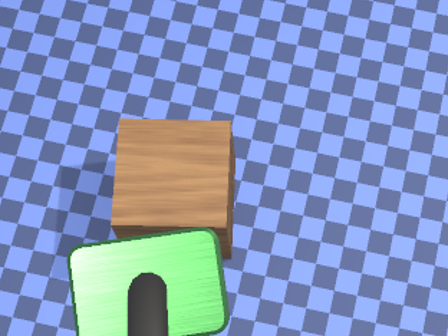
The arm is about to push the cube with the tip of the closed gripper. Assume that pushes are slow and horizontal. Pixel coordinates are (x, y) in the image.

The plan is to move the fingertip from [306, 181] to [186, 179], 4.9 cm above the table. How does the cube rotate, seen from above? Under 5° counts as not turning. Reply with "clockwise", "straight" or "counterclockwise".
straight

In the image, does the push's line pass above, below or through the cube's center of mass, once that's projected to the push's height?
Through it

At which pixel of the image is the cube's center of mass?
[176, 190]
